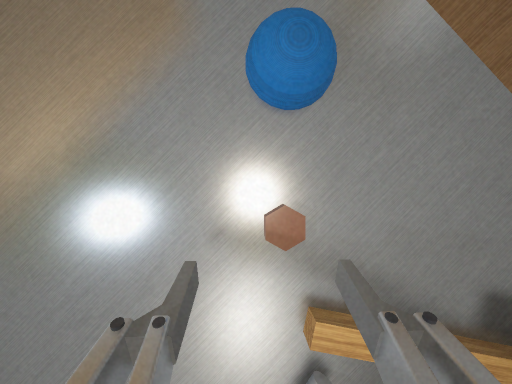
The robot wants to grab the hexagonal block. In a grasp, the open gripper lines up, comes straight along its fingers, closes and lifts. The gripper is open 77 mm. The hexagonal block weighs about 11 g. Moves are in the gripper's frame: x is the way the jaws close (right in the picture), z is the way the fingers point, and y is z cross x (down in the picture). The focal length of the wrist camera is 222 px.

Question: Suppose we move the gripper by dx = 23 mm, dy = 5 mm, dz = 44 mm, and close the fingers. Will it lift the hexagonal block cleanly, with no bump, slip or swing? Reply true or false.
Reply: false

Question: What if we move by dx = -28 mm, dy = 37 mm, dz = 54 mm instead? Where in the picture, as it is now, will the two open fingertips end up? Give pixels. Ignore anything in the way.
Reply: [181, 263] and [273, 262]

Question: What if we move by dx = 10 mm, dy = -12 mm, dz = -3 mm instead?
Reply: [214, 257] and [361, 255]
